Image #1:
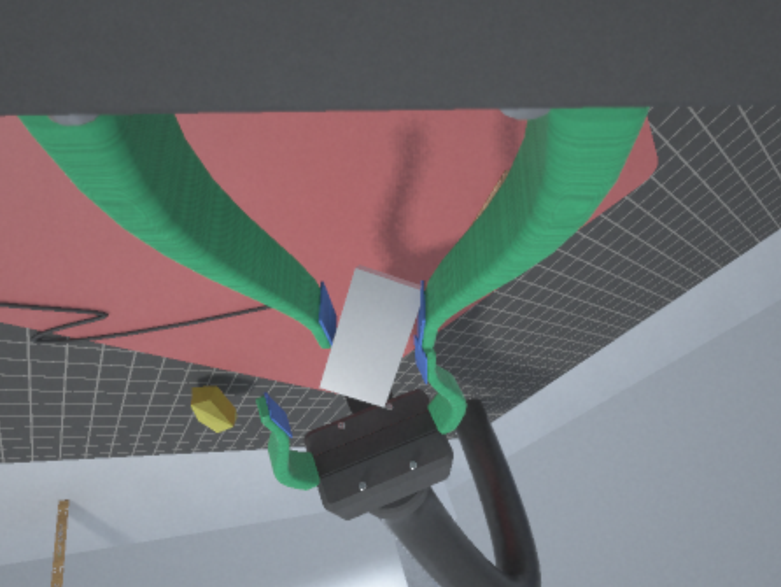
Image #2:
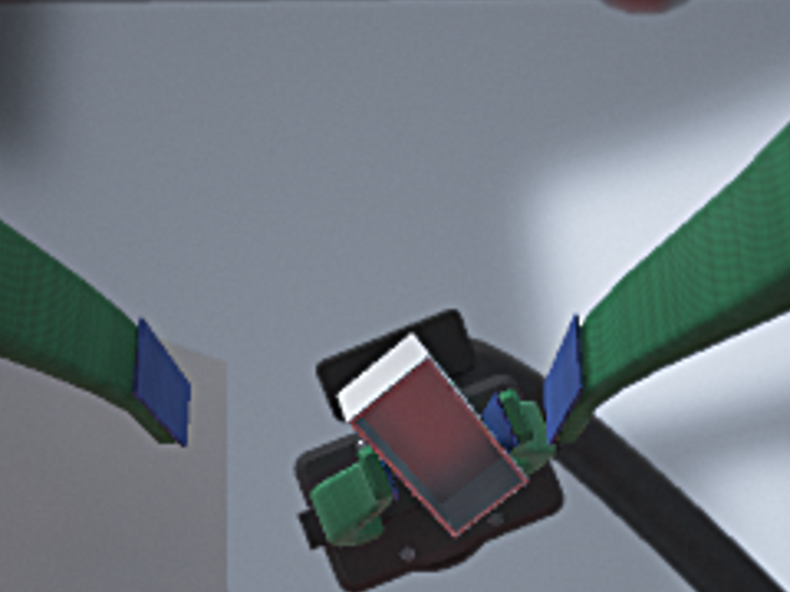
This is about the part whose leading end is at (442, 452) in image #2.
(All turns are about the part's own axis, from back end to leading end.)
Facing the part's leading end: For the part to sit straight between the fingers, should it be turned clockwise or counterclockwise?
Clockwise

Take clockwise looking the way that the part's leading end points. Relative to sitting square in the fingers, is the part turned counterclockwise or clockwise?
Clockwise

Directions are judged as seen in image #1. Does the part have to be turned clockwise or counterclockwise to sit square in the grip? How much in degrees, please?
19.1° counterclockwise

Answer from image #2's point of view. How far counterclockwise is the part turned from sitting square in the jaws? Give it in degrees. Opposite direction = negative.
19.1
